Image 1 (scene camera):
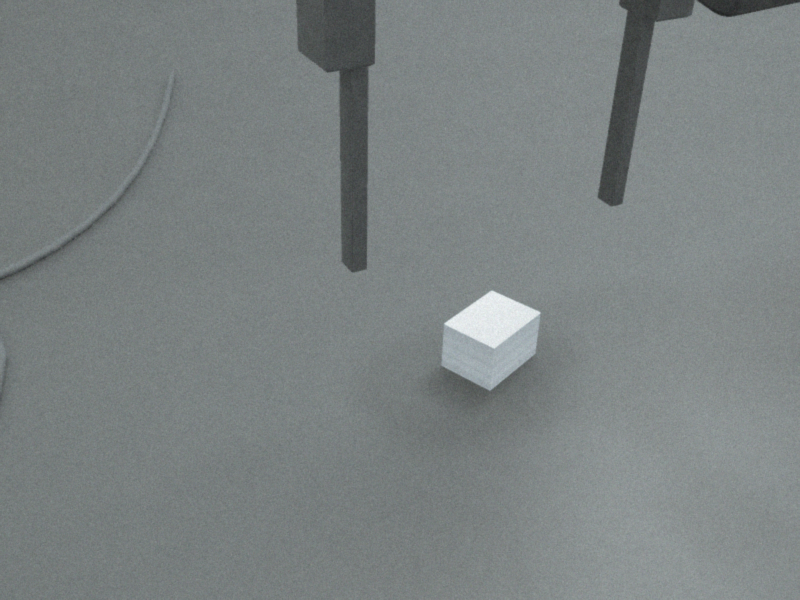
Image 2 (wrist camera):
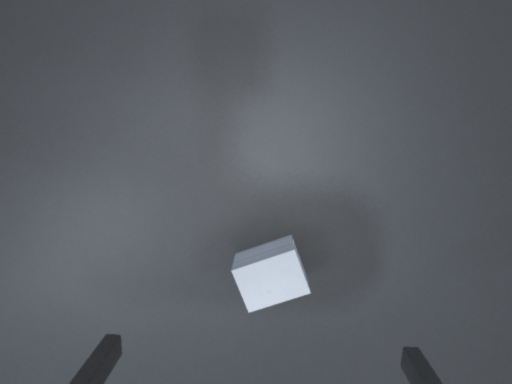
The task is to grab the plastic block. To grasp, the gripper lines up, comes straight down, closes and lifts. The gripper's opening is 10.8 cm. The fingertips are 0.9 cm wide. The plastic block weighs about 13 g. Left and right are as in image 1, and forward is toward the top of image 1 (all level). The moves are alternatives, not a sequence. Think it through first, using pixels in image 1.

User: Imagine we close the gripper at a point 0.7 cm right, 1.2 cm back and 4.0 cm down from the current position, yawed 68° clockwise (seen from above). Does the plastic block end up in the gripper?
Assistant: Open fingertips: (396, 286) and (626, 394)
Their height above the table: 1.0 cm
Way in: clear.
The fingers overlap it by 0.9 cm from their tips.
Width at the pads: 2.2 cm
Once gripped, the pads press on it head-on.
Weight: about 13 g
Center of mass: (490, 339), 0.4 cm horizontally from the middle of where it's gripped
The pads can hold that.
Answer: Yes.

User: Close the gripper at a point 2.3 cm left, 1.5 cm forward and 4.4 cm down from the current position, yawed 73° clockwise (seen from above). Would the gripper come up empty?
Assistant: Open fingertips: (336, 255) and (526, 360)
Their height above the table: 0.7 cm
Way in: clear.
The fingers overlap it by 1.3 cm from their tips.
Width at the pads: 2.2 cm
Once gripped, the pads press on it head-on.
Weight: about 13 g
Center of mass: (490, 339), 0.2 cm horizontally from the middle of where it's gripped
The pads can hold that.
Answer: No.
